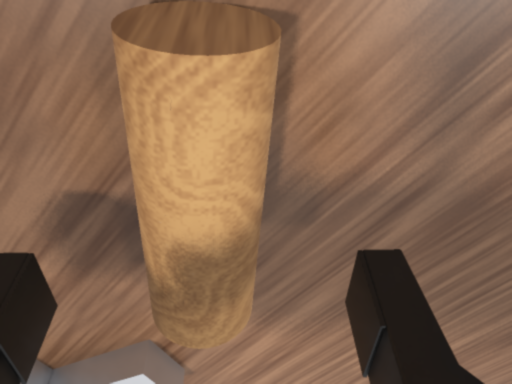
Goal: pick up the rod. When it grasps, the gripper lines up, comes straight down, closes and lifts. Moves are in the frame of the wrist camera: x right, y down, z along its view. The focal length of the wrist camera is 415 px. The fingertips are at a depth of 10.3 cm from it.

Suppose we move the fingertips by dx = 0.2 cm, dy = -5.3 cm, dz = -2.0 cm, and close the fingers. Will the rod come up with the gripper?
Yes.

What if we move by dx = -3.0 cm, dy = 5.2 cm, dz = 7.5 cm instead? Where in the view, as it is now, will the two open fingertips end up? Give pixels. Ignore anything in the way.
(65, 365) and (241, 361)

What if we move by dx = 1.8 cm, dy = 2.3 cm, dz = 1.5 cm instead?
(137, 350) and (401, 345)

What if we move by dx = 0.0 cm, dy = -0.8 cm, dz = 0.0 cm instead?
(47, 248) and (350, 245)

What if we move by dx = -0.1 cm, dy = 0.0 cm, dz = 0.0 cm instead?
(44, 280) and (348, 277)
